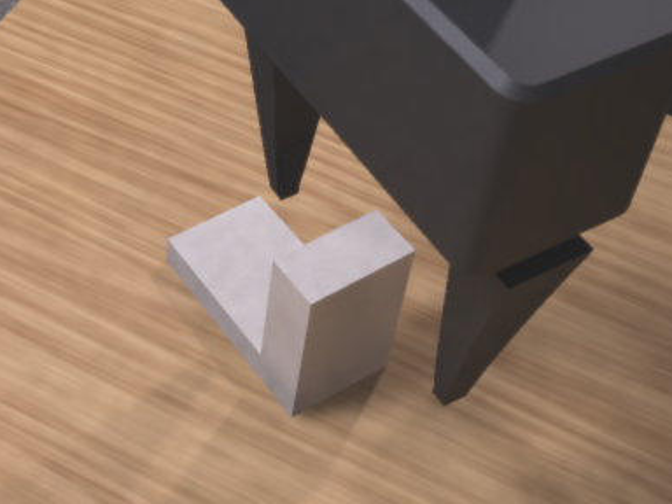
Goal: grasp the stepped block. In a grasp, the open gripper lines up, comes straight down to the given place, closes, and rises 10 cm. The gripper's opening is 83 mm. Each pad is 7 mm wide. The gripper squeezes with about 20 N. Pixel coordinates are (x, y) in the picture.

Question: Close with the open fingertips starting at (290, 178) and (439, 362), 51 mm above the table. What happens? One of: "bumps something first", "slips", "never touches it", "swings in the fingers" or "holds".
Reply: holds
